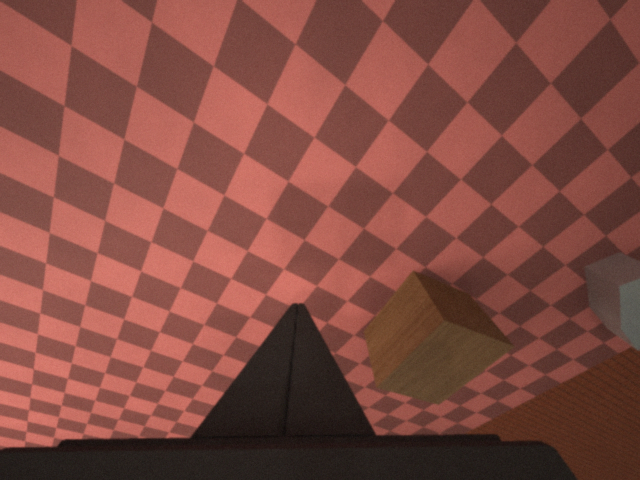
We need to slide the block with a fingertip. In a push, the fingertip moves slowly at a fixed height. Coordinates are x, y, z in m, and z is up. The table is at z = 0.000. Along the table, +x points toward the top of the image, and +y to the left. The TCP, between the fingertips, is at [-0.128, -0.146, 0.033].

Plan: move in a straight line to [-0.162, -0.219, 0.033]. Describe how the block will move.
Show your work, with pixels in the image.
The push goes from [298, 305] to [417, 345].
In the image, it goes mostly right.
The center of mass is at [425, 337]. Projected to the push's height, it's at [433, 351].
The push's line passes through the center of mass.
Pushing right, through the center of mass, slides it with almost no turn.
Answer: It slides along with almost no turn.
